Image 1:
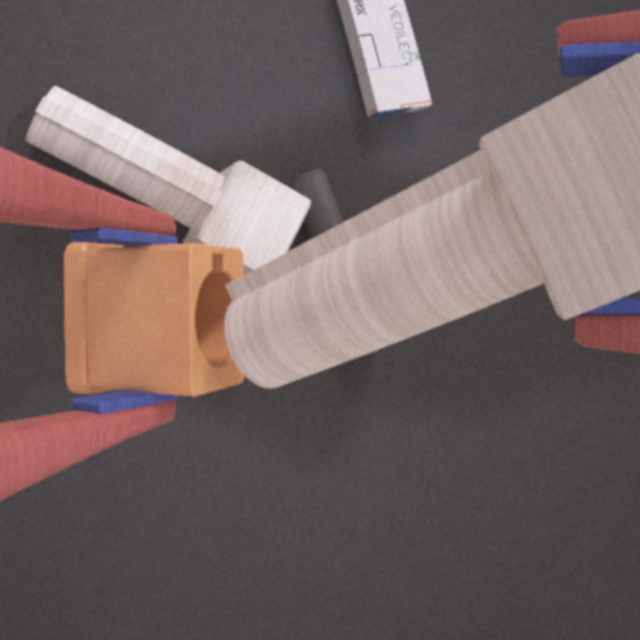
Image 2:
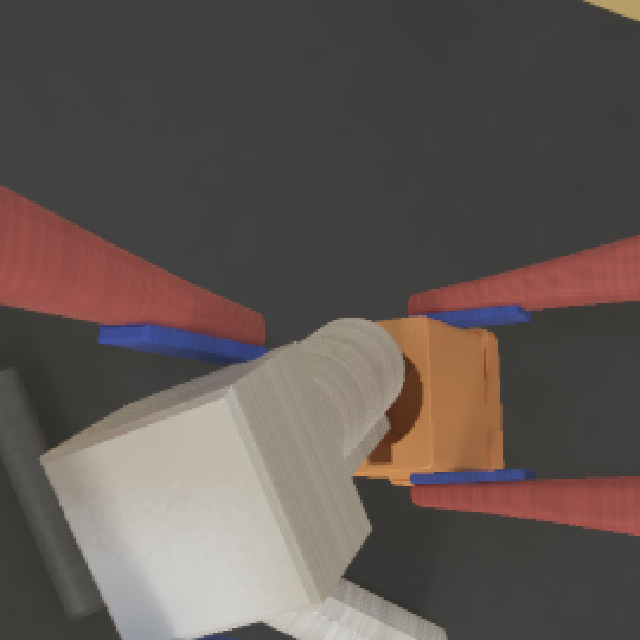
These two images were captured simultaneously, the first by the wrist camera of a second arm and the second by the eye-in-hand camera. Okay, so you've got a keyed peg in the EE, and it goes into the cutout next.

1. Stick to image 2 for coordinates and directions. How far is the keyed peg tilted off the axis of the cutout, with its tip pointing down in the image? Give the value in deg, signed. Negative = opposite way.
-16
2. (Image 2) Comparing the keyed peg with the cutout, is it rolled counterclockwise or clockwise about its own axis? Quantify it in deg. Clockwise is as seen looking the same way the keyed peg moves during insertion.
12° counterclockwise
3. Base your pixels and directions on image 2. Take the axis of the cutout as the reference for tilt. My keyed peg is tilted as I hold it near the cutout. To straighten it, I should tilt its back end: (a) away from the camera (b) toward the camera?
a
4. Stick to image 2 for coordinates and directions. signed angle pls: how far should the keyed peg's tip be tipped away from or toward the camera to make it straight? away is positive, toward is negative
-21°
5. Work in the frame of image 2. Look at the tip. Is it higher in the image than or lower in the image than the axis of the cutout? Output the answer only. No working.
higher
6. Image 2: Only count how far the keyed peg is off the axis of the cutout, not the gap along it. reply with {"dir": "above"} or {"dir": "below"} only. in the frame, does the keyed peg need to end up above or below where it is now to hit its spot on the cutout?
{"dir": "below"}
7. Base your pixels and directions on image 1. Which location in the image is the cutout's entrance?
(219, 318)
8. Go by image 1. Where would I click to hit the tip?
(260, 340)
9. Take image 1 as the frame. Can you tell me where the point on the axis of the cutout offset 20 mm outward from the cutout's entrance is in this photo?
(303, 319)
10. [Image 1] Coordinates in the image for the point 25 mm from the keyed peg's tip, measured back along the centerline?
(351, 300)
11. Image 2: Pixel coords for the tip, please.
(353, 368)
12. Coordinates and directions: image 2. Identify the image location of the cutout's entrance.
(376, 396)
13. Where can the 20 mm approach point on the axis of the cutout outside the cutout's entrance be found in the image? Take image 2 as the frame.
(325, 386)
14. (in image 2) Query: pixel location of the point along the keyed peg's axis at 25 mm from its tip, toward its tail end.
(321, 398)
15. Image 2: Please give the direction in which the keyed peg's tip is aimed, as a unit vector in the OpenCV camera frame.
[0.30, -0.31, 0.90]
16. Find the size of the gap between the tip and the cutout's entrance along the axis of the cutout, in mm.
10.3
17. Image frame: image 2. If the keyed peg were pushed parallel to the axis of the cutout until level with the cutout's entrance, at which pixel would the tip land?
(379, 373)
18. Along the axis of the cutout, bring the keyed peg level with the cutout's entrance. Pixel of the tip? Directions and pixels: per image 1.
(218, 339)
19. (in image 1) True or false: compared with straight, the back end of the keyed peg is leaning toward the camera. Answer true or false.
true
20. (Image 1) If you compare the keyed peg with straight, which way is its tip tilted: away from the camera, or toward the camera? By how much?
Away from the camera, 17 degrees
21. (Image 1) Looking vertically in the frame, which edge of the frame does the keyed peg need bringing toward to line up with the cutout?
The top edge
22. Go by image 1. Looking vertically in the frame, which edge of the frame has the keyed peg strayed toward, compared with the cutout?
The bottom edge
